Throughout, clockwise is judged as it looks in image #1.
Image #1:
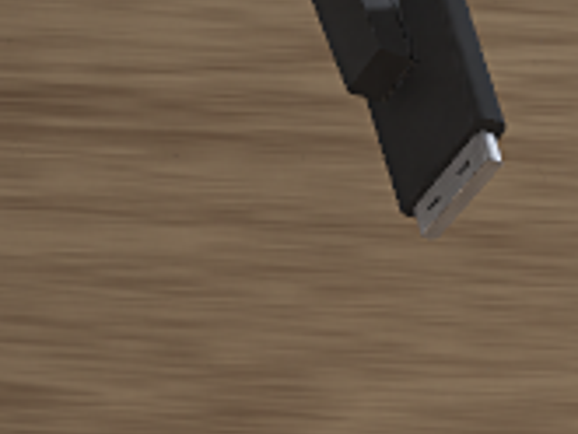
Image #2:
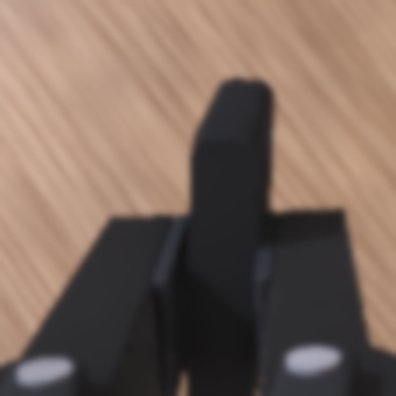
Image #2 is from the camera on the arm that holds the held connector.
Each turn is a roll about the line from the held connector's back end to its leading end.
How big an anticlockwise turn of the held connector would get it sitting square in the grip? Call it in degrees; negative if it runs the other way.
-5
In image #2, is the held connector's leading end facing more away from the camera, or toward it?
Away
